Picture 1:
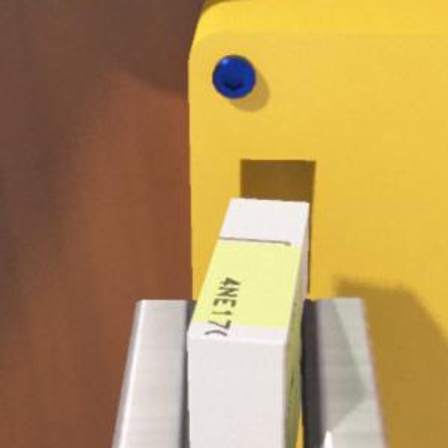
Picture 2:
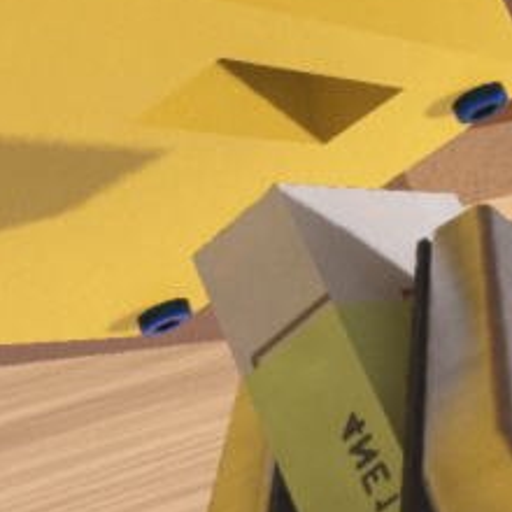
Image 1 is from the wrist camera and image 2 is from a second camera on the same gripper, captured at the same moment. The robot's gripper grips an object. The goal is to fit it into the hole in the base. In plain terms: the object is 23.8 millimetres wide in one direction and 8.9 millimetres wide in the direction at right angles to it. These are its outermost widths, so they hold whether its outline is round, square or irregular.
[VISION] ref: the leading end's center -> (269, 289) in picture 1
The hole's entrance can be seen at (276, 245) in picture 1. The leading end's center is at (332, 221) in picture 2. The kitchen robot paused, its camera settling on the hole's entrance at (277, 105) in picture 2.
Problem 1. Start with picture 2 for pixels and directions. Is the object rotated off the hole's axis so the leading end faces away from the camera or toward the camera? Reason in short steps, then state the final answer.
If it were straight, the object would be seen about 73° from end-on
It's seen about 70° from end-on
Its tail end leans 73 - 70 = 3° toward the camera, so its leading end points away from the camera
=> away
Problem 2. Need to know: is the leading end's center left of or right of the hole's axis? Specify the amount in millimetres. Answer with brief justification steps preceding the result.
Leading end at (332, 221), hole at (277, 105)
Gap along the axis ≈ 10.5 mm
Pushed straight in, it lands at (288, 101)
Its miss has a component of 11.5 px right
Scale that way ≈ 12.72 px/mm
Offset = 11.5 / 12.72 = 0.9 mm
=> right, 0.9 mm
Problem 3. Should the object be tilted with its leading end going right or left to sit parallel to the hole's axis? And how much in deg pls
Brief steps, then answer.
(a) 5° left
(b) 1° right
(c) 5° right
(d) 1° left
Leading end at (332, 221)
10 mm back along its center line: (388, 337)
If it were straight, that would be at (377, 344)
The difference has a component of 12.4 px right
At about 13.89 px/mm, that's 12.4 / 13.89 = 0.9 mm
Its tail end leans asin(0.9 / 10) = 5° that way, so its leading end points left
=> c
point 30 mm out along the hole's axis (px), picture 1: (274, 406)
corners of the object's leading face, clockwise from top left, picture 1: (232, 197), (309, 201), (305, 376), (233, 370)
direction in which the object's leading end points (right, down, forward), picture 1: [0.10, -0.32, 0.94]
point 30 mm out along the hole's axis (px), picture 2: (413, 478)
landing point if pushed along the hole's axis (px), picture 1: (271, 242)
